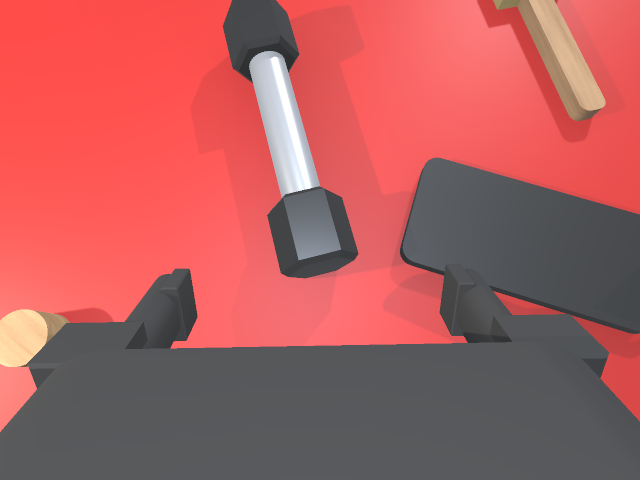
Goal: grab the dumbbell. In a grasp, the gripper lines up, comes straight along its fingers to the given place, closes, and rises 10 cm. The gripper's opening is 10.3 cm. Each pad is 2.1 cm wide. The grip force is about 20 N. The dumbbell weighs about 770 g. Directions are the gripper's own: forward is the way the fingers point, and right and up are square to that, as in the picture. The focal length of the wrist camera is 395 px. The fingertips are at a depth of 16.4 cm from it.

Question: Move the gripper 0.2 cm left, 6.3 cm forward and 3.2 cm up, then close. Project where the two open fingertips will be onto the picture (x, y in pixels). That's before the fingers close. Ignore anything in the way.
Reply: (215, 179) and (410, 176)

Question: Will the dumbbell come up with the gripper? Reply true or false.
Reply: false
